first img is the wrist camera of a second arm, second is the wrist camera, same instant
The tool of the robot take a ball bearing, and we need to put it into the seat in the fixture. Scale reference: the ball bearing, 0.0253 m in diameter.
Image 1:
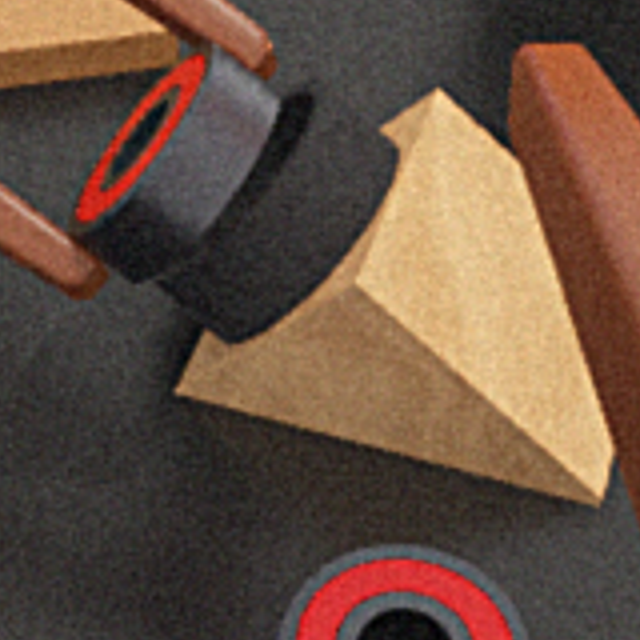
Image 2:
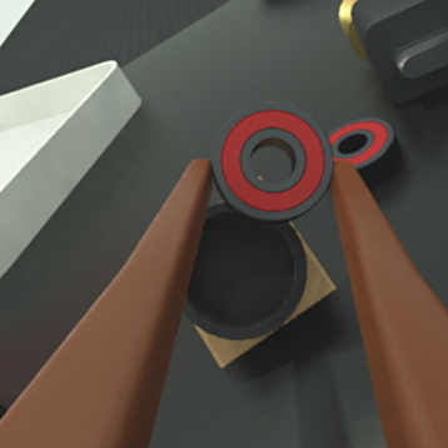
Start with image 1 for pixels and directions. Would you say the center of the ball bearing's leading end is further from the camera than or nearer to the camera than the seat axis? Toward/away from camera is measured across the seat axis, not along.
nearer

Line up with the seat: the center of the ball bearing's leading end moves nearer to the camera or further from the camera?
further

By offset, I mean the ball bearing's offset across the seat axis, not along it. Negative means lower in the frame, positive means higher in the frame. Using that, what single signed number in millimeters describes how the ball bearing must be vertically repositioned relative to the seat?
+3 mm

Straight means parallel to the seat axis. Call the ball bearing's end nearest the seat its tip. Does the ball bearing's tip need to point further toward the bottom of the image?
Yes

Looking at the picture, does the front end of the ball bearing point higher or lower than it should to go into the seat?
higher

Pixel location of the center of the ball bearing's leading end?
(202, 184)

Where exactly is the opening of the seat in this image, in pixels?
(234, 177)

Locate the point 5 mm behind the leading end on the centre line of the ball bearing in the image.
(165, 156)

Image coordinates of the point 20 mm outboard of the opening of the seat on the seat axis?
(108, 66)

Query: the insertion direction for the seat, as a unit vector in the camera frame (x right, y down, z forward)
[0.74, 0.65, 0.17]

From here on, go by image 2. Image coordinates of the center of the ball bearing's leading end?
(270, 167)

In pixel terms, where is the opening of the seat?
(238, 268)

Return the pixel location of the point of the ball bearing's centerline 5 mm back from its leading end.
(272, 163)

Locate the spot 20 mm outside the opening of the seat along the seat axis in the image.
(232, 267)

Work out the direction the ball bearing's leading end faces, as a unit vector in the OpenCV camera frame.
[-0.06, 0.20, 0.98]

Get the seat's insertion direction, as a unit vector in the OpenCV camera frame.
[0.02, 0.20, 0.98]

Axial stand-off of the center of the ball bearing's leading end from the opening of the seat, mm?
8 mm

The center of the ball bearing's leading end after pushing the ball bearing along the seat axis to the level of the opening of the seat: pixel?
(270, 173)

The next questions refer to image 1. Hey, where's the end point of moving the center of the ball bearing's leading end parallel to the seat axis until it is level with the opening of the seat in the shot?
(256, 231)

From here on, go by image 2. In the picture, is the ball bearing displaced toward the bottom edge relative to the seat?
No
